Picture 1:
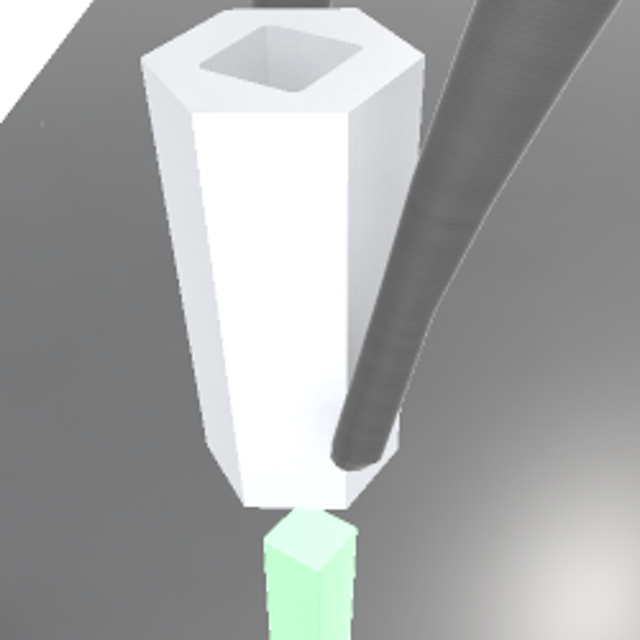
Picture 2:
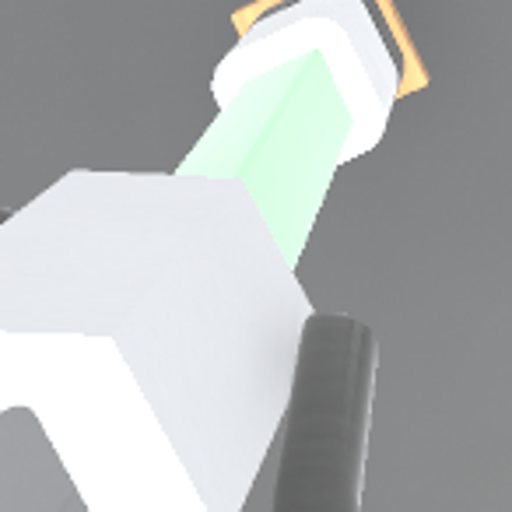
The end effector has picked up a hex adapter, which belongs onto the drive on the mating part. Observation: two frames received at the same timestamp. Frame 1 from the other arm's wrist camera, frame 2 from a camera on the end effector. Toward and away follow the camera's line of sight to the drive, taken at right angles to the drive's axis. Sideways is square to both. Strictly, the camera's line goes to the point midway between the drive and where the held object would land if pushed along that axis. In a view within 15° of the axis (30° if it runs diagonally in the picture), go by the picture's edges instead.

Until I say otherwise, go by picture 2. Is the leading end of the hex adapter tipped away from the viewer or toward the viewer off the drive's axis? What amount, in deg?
2 deg away

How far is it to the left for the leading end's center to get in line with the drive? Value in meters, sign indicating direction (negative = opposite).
-0.0012

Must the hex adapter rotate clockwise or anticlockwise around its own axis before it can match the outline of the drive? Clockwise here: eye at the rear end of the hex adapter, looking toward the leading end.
clockwise

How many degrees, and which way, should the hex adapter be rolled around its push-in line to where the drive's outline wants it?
2° clockwise.

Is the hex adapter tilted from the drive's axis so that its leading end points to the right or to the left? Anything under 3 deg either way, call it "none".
none

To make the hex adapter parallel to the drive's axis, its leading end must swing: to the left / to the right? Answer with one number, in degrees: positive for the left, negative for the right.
+2

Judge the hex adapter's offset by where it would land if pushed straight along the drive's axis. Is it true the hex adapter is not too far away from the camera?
Yes

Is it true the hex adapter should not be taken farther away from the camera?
No
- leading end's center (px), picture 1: (301, 449)
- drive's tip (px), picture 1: (310, 534)
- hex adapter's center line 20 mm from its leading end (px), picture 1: (294, 304)
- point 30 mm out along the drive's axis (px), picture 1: (310, 347)
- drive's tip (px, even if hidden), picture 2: (199, 274)
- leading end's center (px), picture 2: (154, 317)
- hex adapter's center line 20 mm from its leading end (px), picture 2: (90, 400)
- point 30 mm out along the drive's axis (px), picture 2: (125, 402)
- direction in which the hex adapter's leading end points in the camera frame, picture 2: [0.01, -0.11, 0.99]
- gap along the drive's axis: 0.0165 m
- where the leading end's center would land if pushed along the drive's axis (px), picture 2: (192, 255)
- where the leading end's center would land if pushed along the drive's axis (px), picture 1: (302, 541)
